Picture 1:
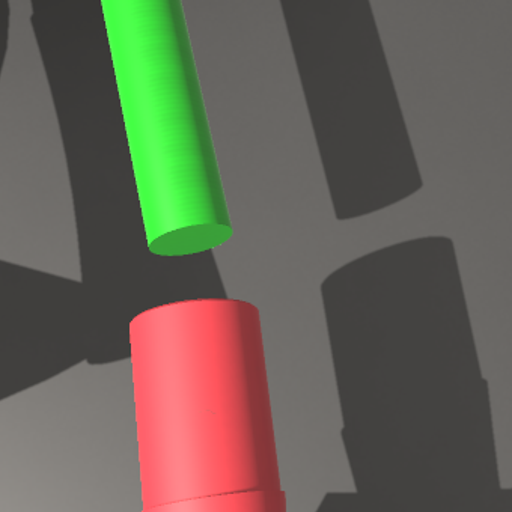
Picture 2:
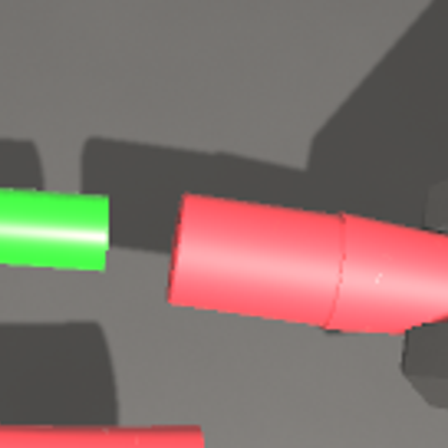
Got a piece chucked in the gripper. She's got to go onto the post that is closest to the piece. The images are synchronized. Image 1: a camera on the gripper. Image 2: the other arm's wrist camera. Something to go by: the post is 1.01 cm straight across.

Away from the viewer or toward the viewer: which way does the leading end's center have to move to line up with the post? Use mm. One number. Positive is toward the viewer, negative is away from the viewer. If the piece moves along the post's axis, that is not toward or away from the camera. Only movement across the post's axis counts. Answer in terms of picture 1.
0
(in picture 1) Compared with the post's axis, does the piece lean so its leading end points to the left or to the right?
right
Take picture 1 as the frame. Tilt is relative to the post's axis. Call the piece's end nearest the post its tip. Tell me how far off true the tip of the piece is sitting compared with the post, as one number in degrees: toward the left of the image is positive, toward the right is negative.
-5.5°
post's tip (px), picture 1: (191, 240)
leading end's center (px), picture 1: (194, 317)
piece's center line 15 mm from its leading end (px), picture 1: (207, 446)
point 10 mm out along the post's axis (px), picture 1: (207, 319)
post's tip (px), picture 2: (105, 233)
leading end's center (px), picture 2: (174, 247)
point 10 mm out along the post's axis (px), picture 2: (179, 238)
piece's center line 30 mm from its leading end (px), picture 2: (396, 280)
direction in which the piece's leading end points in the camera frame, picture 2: [-0.99, -0.14, 0.00]
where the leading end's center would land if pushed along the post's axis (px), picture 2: (105, 242)
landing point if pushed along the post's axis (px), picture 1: (179, 242)
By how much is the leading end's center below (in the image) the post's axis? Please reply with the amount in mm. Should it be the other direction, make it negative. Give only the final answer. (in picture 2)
1
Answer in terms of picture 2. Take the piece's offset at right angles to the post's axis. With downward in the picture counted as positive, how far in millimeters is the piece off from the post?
+1 mm
